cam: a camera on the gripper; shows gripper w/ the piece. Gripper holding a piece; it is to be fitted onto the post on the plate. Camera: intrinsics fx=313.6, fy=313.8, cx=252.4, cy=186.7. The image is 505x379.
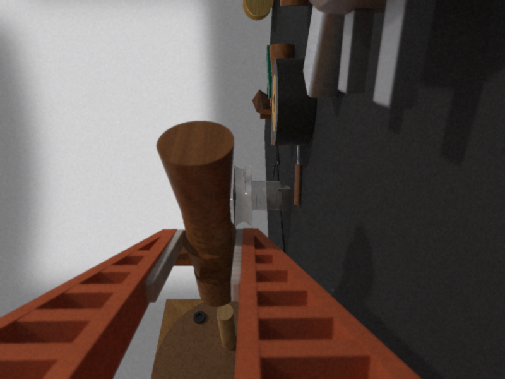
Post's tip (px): (224, 311)
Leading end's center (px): (218, 289)
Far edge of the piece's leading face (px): (215, 272)
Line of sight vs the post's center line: 25°
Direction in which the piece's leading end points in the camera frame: [0.00, 0.72, 0.69]
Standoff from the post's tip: 18.8 mm
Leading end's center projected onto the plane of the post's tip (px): (221, 310)
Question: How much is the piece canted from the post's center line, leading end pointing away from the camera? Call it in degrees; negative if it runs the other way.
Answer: 0
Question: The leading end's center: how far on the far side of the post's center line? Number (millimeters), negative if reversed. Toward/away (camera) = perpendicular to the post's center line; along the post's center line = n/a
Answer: 0.8
